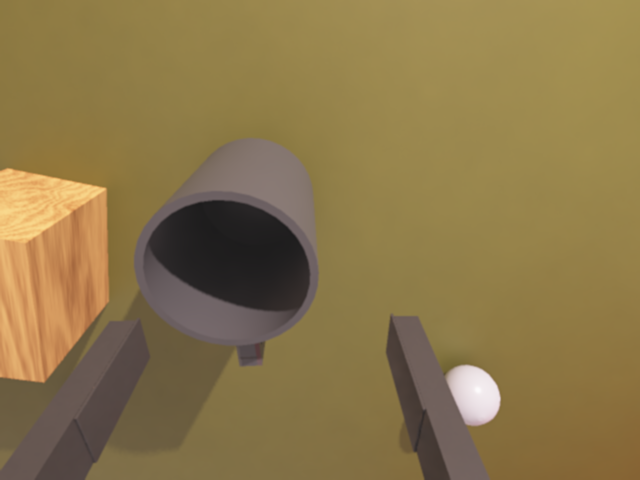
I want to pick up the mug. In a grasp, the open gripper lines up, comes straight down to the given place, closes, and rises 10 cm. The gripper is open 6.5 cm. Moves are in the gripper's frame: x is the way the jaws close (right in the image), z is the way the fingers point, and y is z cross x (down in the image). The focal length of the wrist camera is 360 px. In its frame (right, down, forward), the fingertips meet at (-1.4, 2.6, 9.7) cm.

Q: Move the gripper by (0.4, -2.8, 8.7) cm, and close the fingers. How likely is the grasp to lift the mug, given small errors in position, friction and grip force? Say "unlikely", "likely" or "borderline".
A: unlikely

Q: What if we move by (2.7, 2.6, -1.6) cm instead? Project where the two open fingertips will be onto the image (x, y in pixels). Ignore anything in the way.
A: (245, 455) and (488, 447)

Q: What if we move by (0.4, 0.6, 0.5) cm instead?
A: (171, 341) and (395, 337)

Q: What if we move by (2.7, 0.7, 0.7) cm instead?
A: (252, 338) and (468, 334)

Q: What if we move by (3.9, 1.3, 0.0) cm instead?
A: (294, 369) and (515, 364)
